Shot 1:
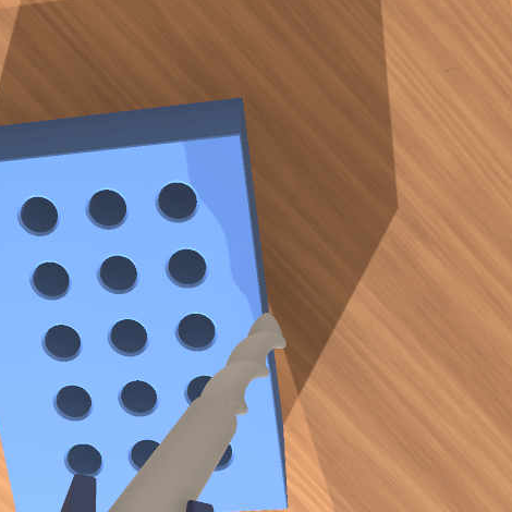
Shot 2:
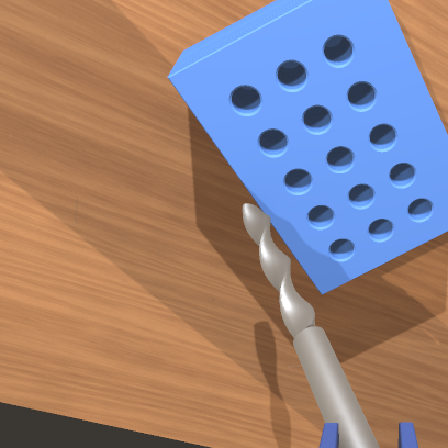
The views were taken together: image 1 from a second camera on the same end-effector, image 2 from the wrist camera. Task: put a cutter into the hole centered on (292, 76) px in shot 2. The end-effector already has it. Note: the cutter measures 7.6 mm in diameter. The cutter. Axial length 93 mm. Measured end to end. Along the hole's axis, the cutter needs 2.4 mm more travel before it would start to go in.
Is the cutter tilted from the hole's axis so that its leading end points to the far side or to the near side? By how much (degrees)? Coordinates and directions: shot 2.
near side, 7°
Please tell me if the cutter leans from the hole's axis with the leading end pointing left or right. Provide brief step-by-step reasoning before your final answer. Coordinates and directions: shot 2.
Leading end at (252,210)
50 mm back along its center line: (306,331)
If it were straight, that would be at (247,319)
The difference has a component of 59.0 px right
At about 4.51 px/mm, that's 59.0 / 4.51 = 13.1 mm
Its tail end leans asin(13.1 / 50) = 15° that way, so its leading end points left
Final answer: left
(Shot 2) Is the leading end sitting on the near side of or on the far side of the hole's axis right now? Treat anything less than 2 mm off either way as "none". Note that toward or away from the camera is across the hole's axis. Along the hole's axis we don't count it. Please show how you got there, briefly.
Shot 2: leading end at (252,210), hole at (292,76)
Shot 1: leading end at (272,330), hole at (148,456)
Let g be the gap along the axis, d the offset away from shot 2's camera, and s the offset to the right in shot 2
s ≈ -11.7 mm
In shot 2 it looks 37.4 mm out along the axis: 0.26 g + 0.95 d + 0.14 s = 37.4
In shot 1 it looks -28.4 mm out along the axis: 0.59 g - 0.79 d - 0.18 s = -28.4
Solving: g = 2.4 mm, d = 40.4 mm
Final answer: far side
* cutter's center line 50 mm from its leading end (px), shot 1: (215,415)
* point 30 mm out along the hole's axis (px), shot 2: (297,111)
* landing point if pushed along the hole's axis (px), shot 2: (252,206)
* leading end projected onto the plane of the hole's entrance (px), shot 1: (272,324)
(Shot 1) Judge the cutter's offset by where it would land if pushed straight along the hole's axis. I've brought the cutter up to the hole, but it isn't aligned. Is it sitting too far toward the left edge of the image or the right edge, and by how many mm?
The right edge, 23.6 mm
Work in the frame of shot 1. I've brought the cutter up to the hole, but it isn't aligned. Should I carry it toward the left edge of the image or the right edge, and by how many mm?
The left edge, 23.6 mm
